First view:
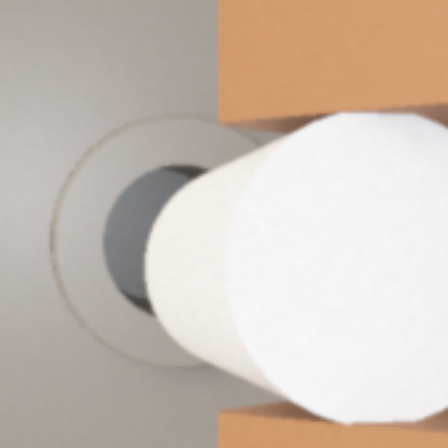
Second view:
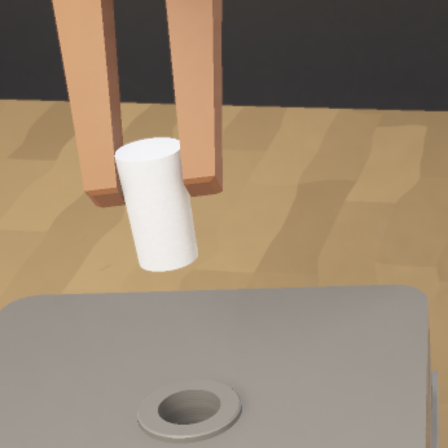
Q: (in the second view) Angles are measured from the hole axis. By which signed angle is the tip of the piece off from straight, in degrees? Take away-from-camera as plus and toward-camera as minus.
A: -5°

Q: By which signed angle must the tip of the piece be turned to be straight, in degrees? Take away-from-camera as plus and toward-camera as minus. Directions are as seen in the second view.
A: +5°

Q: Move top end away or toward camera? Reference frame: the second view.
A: toward

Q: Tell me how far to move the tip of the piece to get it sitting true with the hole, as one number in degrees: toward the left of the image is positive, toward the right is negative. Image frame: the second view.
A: 3°

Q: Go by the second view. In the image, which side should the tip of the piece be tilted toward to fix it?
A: Left
